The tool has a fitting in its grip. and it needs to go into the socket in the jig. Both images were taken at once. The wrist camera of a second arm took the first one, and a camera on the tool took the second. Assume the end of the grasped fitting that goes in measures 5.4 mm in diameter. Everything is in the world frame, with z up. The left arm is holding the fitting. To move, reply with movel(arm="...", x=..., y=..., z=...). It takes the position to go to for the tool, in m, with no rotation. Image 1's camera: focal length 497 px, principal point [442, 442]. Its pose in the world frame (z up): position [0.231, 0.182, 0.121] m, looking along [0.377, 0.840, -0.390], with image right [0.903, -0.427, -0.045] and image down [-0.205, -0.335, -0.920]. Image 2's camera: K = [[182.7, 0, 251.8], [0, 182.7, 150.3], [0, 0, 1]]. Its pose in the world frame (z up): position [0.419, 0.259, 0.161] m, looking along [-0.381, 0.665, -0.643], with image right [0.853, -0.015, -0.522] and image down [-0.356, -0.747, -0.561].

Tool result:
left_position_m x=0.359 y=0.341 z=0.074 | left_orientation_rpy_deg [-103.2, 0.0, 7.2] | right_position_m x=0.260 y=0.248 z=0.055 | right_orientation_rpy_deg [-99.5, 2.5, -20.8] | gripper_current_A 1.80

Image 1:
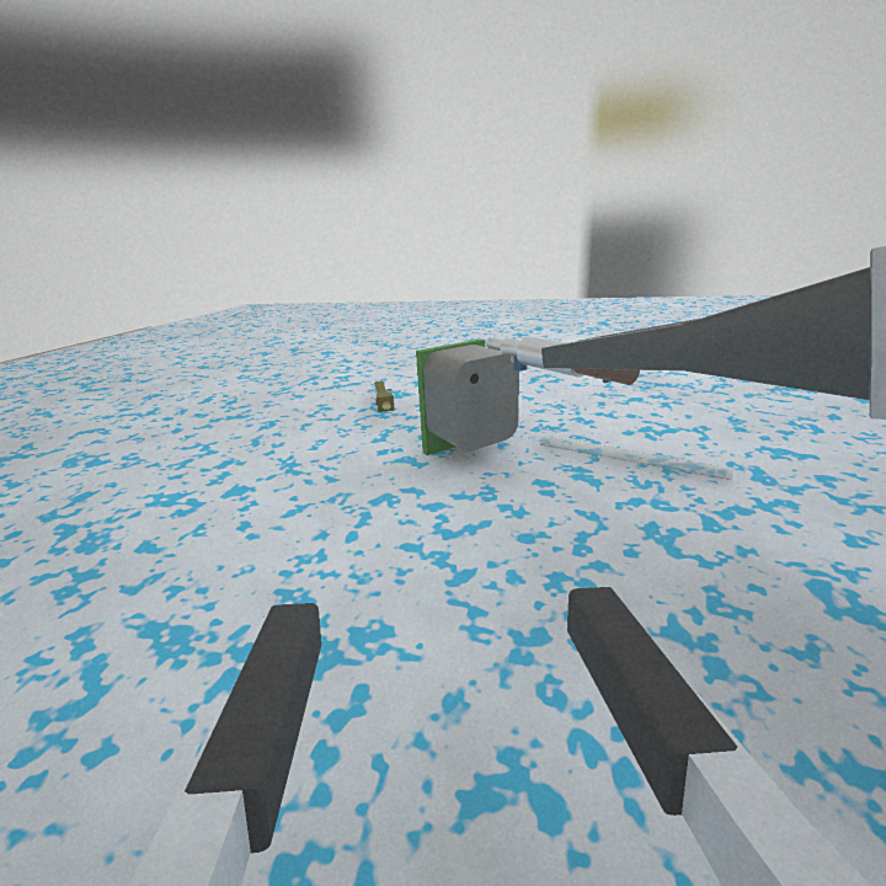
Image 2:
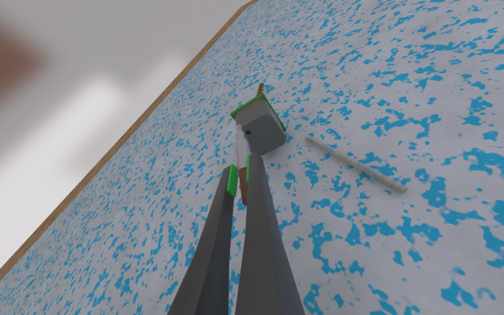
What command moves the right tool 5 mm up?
movel(arm="right", x=0.260, y=0.248, z=0.060)
